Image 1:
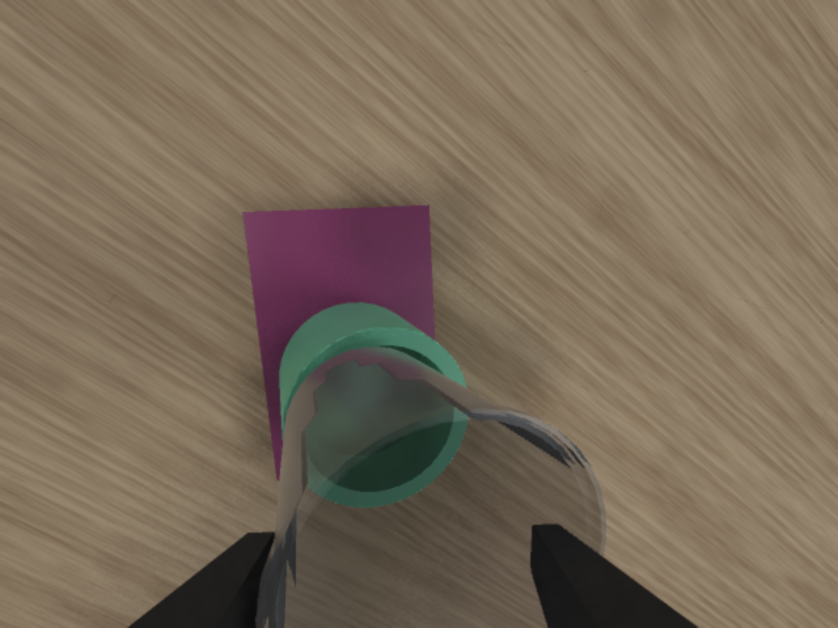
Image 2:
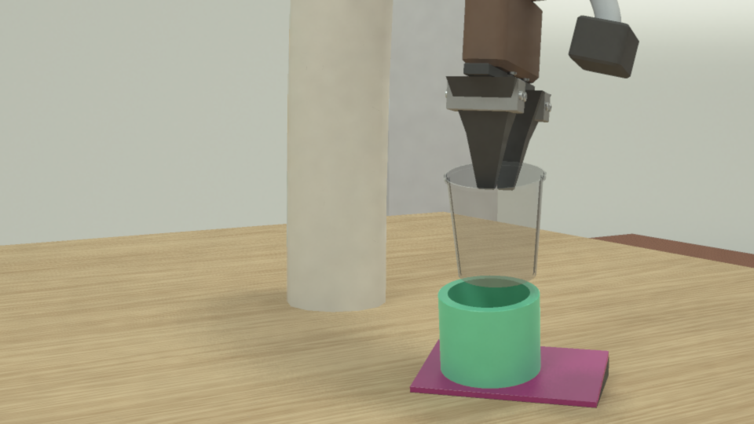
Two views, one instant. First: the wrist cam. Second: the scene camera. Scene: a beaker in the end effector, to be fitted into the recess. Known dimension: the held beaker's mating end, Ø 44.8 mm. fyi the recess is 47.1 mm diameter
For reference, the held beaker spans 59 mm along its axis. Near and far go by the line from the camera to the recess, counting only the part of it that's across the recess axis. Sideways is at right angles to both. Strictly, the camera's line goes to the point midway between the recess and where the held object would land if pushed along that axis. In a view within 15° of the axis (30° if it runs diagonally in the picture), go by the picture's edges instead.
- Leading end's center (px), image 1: (368, 425)
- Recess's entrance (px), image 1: (382, 420)
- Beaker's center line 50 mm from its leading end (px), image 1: (434, 547)
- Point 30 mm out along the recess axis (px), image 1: (411, 471)
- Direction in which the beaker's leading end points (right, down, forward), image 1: [-0.33, -0.18, 0.93]
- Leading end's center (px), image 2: (497, 273)
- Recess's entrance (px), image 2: (488, 292)
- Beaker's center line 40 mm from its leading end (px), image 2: (495, 206)
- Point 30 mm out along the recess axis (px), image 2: (487, 242)
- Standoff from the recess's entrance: 10.0 mm
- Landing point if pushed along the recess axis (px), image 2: (497, 289)
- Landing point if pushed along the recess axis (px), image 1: (361, 411)
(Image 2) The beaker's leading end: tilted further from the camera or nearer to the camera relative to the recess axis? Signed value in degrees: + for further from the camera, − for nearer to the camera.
1
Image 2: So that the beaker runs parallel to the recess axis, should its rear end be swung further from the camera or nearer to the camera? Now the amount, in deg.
Further, 1 degree
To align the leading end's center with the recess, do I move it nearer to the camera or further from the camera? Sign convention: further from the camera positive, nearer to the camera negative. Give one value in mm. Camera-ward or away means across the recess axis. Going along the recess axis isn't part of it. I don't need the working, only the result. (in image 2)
-5.0
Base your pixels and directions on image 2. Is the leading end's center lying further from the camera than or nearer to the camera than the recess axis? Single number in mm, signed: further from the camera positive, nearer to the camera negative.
5.0
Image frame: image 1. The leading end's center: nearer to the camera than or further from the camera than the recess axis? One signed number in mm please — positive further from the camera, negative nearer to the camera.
-6.0
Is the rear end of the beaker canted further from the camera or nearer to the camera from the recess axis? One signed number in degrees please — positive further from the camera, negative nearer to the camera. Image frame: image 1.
0
